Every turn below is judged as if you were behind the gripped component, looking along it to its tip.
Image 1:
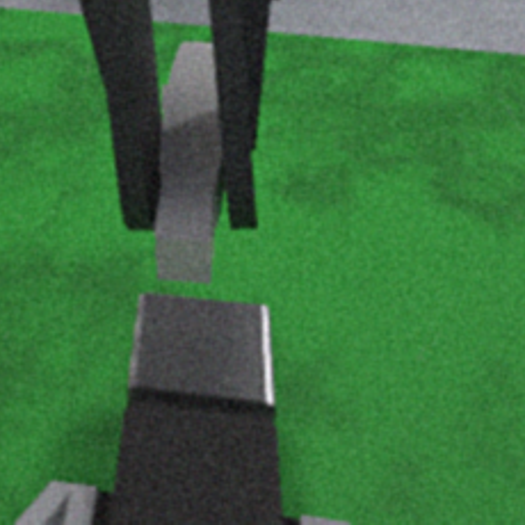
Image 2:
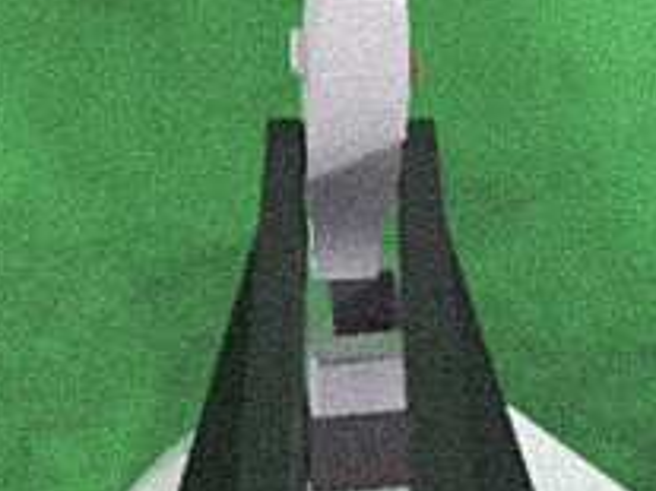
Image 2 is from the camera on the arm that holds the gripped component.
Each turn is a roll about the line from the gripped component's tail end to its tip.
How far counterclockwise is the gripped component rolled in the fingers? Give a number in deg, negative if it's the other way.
4
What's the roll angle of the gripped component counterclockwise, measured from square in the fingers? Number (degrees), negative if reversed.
4
